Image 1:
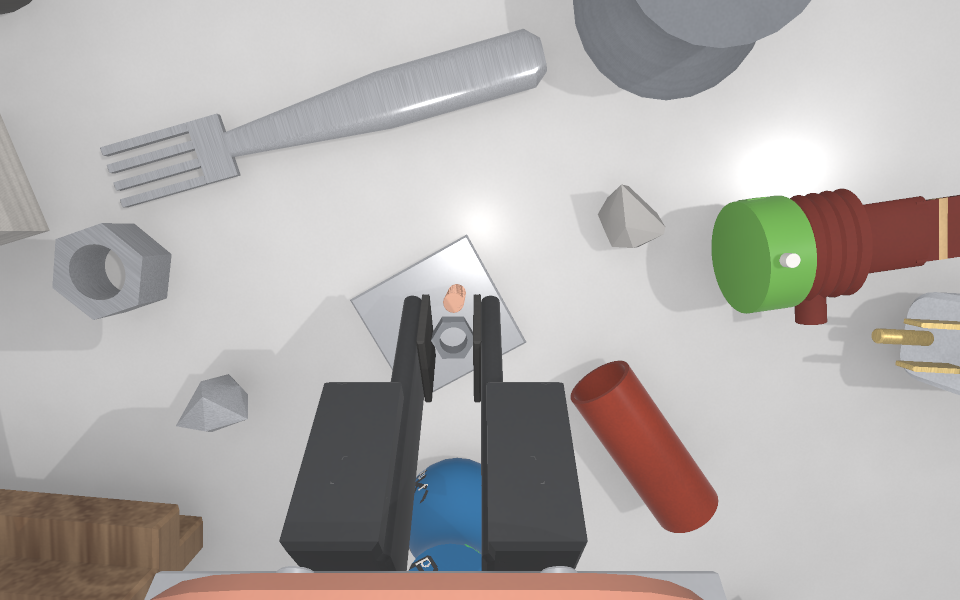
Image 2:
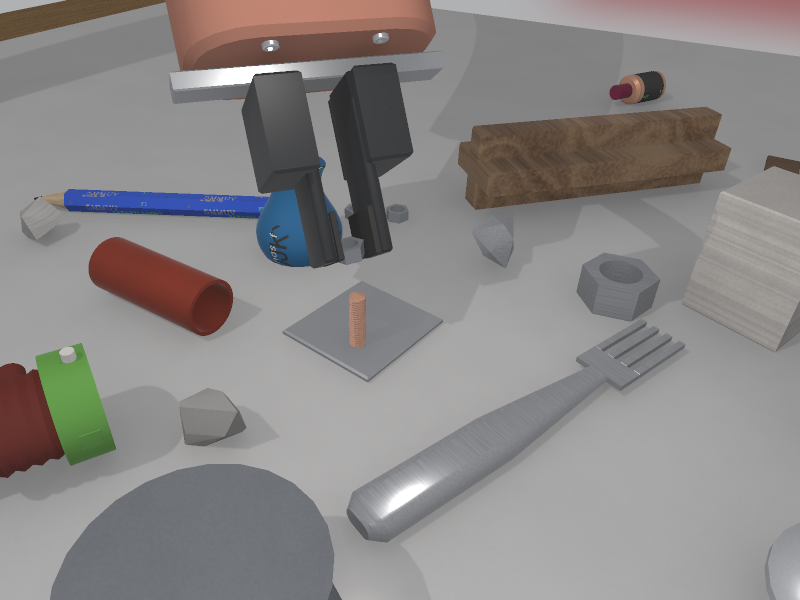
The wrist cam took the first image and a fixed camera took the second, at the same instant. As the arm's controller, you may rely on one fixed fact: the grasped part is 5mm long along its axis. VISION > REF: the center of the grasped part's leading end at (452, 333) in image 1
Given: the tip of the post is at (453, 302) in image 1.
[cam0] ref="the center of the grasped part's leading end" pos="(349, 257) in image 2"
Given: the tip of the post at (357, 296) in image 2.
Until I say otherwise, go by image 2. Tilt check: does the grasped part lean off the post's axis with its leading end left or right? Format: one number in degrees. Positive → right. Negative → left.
7

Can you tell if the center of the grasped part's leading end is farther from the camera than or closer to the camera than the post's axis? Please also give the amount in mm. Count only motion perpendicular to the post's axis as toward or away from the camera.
5.7 mm farther

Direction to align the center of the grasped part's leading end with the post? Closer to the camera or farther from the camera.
Closer

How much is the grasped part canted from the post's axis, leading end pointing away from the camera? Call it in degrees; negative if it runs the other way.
-4
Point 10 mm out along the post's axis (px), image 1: (451, 309)
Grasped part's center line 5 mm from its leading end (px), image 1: (453, 340)
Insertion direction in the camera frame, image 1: [0.00, -0.15, 0.99]
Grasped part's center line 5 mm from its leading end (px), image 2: (347, 244)
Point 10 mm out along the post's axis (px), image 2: (357, 271)
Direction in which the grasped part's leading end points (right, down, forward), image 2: [0.09, 0.85, 0.51]
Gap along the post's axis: 11.7 mm
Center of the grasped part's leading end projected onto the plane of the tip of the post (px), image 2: (350, 286)
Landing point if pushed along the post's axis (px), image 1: (455, 324)

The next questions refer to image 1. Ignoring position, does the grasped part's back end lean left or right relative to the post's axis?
Right
